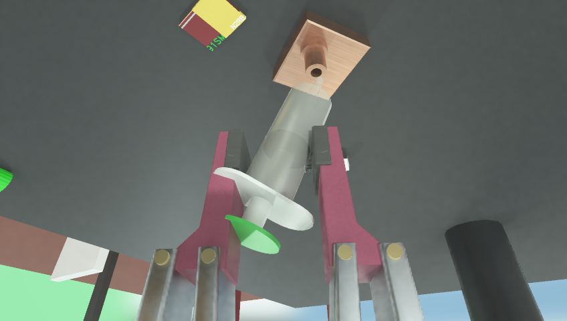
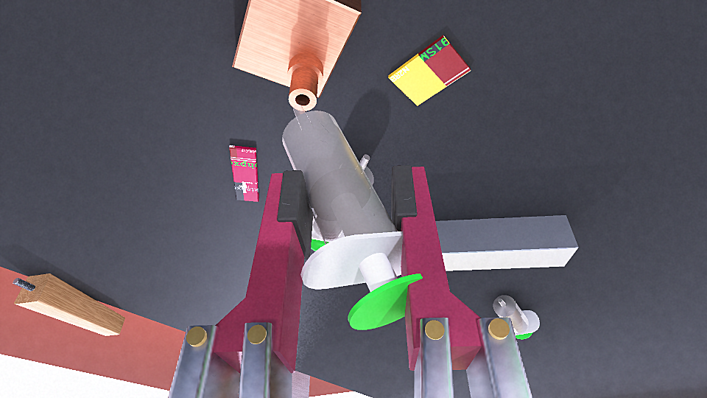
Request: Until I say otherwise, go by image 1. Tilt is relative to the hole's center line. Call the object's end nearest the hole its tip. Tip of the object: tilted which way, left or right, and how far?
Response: 22° to the right
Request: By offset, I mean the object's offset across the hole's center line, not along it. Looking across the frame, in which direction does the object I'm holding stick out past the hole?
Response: To the right.
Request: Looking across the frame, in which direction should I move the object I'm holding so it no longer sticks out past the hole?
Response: To the left.
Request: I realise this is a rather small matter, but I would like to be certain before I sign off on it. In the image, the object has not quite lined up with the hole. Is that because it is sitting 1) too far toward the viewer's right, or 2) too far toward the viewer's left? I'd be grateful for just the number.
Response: 1
